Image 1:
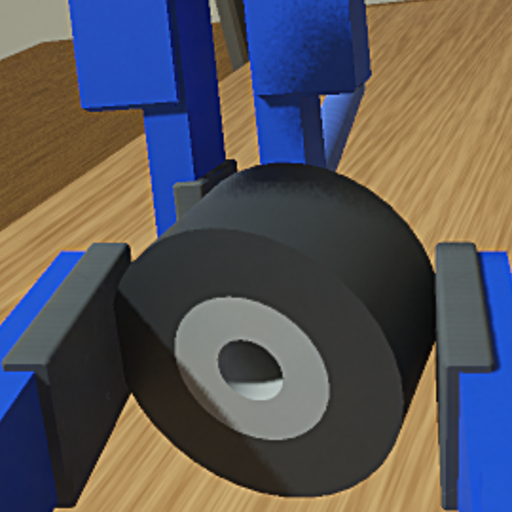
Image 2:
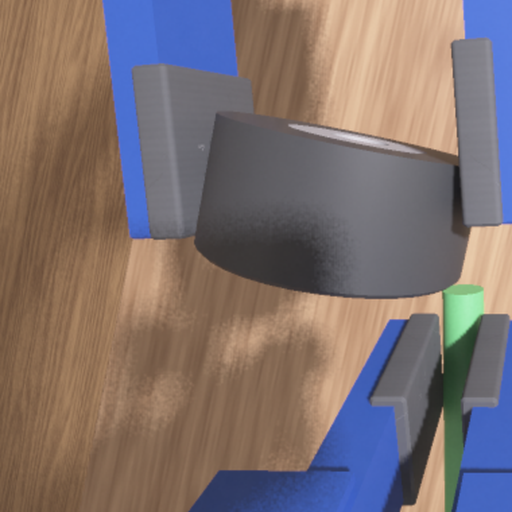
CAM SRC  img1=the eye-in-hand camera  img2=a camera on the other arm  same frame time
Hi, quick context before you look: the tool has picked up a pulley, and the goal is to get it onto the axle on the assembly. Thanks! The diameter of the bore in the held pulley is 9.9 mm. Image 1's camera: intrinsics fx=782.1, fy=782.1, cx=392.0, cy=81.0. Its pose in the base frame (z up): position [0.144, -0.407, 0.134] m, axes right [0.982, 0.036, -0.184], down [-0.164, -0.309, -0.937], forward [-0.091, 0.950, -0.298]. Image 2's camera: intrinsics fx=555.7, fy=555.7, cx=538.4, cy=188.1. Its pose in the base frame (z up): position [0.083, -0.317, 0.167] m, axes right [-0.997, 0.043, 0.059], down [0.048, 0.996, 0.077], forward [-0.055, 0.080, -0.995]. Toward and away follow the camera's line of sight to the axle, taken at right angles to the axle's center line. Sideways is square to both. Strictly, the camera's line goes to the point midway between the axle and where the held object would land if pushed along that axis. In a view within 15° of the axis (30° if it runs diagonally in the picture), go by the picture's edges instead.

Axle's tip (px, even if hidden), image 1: (237, 353)
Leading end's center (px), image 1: (309, 284)
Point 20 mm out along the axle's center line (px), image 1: (203, 433)
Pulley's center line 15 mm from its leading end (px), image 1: (269, 342)
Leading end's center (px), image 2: (337, 257)
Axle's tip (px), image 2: (463, 289)
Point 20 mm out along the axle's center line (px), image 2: (462, 196)
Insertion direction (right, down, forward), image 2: [0.00, 1.00, 0.08]
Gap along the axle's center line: 0.0113 m
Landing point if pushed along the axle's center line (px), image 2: (339, 319)
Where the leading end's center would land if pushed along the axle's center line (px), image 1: (321, 248)

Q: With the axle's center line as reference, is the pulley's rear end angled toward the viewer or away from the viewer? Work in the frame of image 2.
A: Toward

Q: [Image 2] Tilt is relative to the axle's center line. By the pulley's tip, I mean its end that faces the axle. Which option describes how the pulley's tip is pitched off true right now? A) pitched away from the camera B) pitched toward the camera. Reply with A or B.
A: A

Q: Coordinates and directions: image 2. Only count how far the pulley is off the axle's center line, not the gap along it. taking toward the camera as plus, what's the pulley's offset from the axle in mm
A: +15.6 mm

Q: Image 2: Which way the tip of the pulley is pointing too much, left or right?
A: It points too much to the left.

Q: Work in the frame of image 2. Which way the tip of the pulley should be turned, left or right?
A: It should be turned to the right.

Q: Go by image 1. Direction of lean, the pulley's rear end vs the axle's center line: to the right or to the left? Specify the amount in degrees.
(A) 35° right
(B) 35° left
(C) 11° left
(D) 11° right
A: C

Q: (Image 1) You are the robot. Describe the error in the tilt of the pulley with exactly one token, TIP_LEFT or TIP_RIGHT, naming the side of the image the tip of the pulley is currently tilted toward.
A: TIP_RIGHT
